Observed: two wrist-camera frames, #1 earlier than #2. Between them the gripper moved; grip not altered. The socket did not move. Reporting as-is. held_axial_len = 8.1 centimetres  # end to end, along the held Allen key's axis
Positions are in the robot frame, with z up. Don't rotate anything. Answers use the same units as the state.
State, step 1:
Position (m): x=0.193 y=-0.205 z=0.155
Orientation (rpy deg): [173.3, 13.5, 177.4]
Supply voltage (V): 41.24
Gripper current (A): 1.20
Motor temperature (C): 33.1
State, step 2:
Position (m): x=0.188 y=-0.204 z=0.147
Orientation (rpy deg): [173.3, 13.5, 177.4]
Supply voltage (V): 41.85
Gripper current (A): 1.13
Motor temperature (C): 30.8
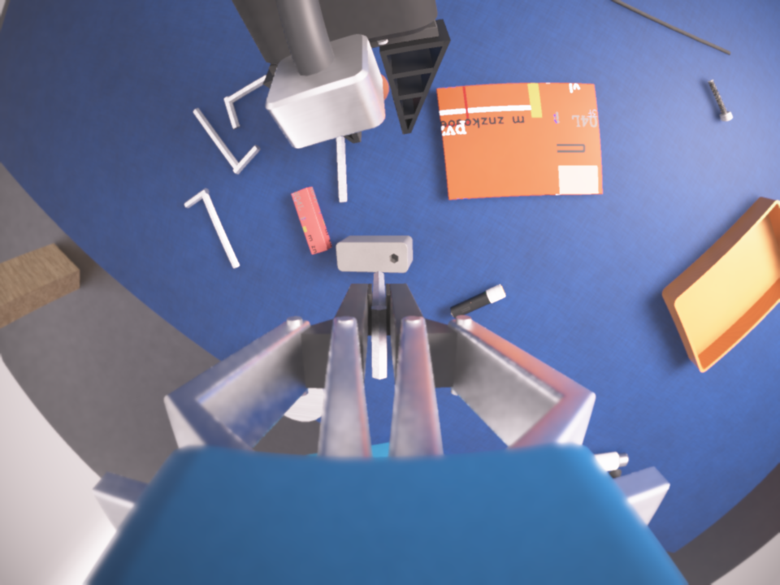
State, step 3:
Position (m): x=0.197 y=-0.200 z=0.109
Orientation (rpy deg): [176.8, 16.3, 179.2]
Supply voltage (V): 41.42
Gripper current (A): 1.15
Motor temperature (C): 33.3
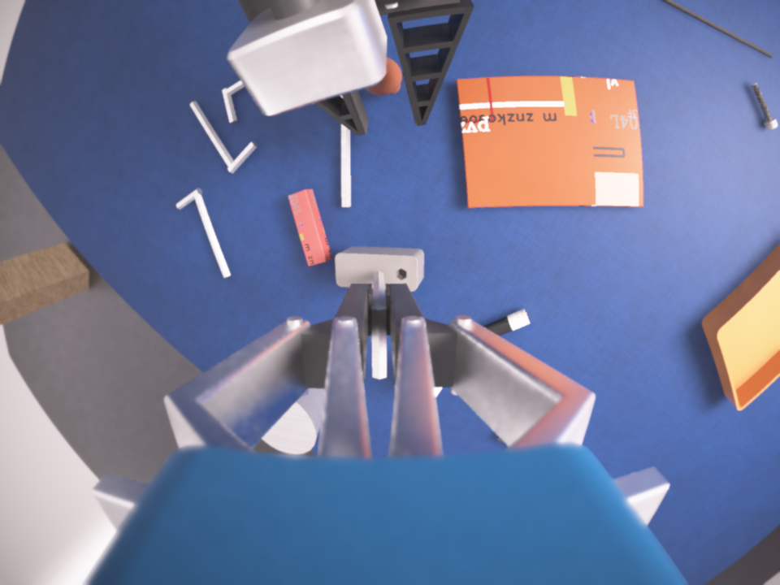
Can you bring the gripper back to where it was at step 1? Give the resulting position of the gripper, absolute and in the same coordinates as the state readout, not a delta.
x=0.193 y=-0.205 z=0.155
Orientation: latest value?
[176.8, 16.3, 179.2]
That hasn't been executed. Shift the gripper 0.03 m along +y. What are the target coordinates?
x=0.197 y=-0.170 z=0.109
